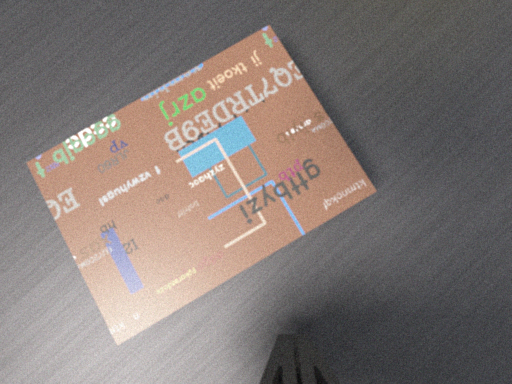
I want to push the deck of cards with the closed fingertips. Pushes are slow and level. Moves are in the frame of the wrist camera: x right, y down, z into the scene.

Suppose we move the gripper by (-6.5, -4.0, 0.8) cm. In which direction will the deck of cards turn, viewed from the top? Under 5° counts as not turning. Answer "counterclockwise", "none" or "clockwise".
clockwise
